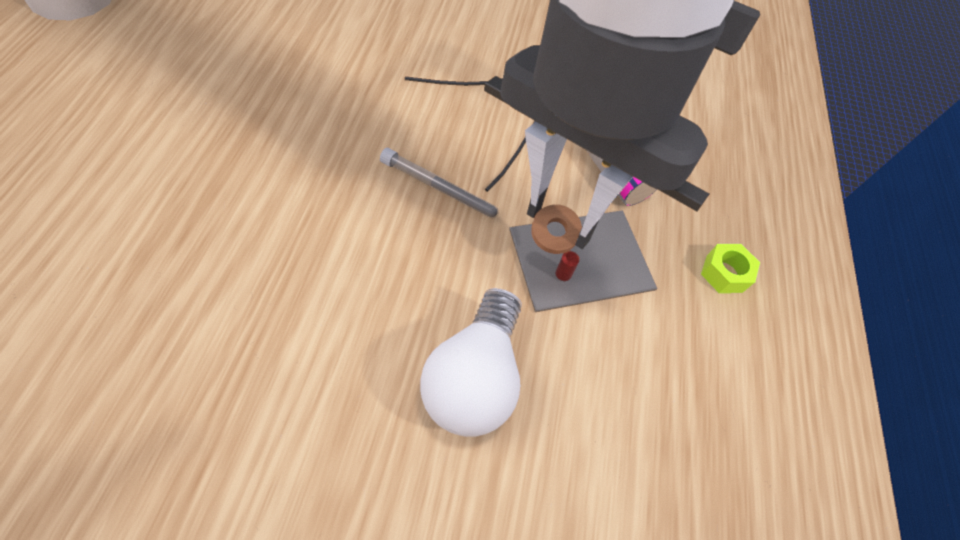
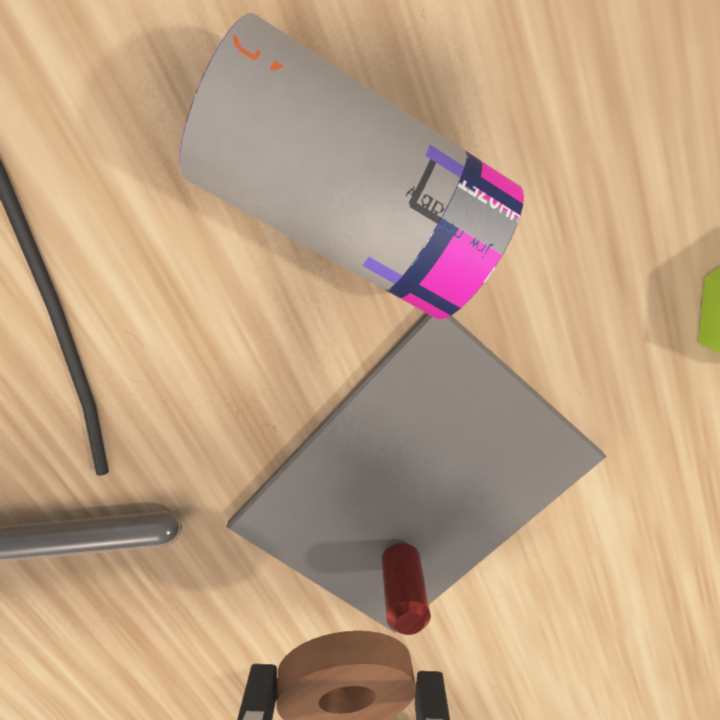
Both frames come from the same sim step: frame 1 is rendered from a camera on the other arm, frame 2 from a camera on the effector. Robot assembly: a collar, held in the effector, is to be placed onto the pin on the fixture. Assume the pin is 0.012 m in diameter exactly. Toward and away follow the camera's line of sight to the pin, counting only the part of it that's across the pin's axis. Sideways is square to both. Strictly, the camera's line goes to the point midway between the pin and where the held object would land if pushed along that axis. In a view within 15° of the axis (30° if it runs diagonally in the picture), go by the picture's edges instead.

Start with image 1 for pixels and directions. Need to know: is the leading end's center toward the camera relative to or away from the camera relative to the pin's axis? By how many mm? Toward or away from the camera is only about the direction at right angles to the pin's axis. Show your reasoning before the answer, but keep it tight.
Image 1: leading end at (555, 231), pin at (571, 256)
Image 2: leading end at (344, 666), pin at (409, 624)
Let g be the gap along the axis, d the offset away from image 1's camera, and s the offset to the right in image 1
s ≈ -16.3 mm
In image 1 it looks 10.8 mm out along the axis: 0.56 g + 0.83 d + 0.03 s = 10.8
In image 2 it looks 7.2 mm out along the axis: 0.76 g - 0.64 d - 0.05 s = 7.2
Solving: g = 12.7 mm, d = 5.1 mm
=> away, 5.1 mm
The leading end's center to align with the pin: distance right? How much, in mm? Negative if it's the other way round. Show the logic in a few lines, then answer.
Leading end at (555, 231), pin at (571, 256)
Gap along the axis ≈ 12.7 mm
Pushed straight on, it lands at (551, 241)
Its miss has a component of 24.5 px left
Scale that way ≈ 1.5 px/mm
Offset = 24.5 / 1.5 = 16.3 mm
=> 16.3
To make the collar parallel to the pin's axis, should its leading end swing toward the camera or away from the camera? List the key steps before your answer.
If it were straight, the collar would be seen about 36° from end-on
It's seen about 24° from end-on
Its tail end leans 36 - 24 = 12° toward the camera, so its leading end points away from the camera
=> toward
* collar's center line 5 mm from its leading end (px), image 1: (556, 228)
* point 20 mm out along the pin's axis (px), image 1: (579, 240)
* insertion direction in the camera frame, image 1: [-0.08, 0.49, 0.87]
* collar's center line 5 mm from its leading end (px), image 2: (346, 689)
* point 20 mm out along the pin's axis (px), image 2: (419, 699)
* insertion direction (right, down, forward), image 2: [-0.03, -0.37, 0.93]
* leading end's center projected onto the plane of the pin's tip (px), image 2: (345, 621)
